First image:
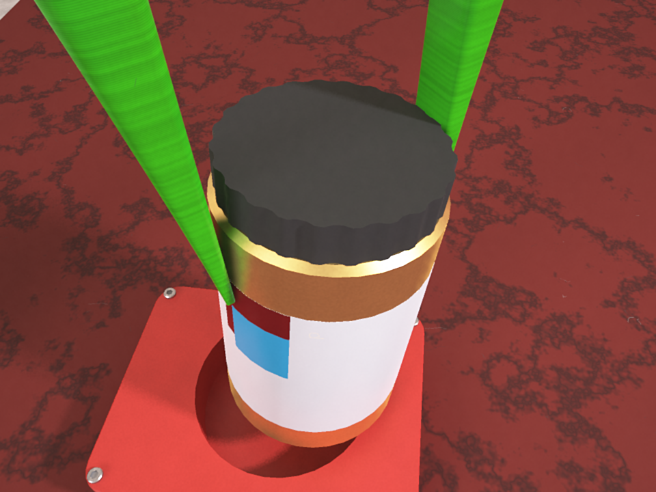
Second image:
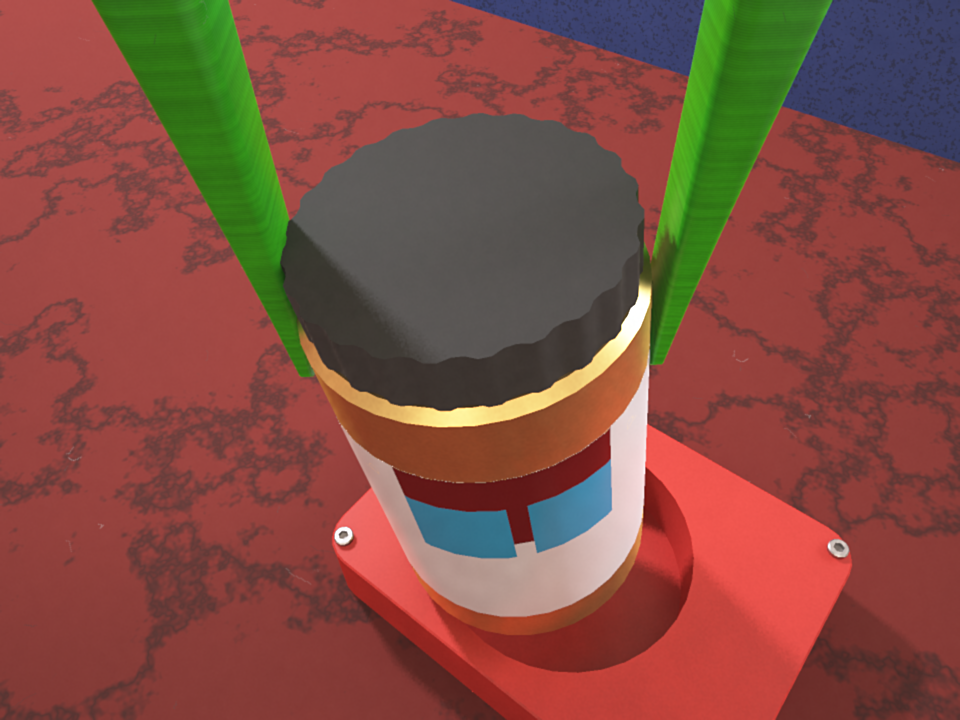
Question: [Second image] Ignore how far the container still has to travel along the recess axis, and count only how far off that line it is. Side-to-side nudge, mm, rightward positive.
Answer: 12.0 mm
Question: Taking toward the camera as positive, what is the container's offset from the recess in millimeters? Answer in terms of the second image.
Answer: -1.4 mm
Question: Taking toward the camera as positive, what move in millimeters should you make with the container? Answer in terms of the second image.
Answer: 1.4 mm
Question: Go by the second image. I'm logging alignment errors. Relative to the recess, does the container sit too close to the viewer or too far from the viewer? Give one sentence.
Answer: It sits too far from the viewer.
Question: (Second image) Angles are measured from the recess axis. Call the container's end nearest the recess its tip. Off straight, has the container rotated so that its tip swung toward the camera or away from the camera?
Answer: Away from the camera
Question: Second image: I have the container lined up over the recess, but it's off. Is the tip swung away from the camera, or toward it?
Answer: Away from the camera.
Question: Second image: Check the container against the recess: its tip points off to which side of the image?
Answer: Right
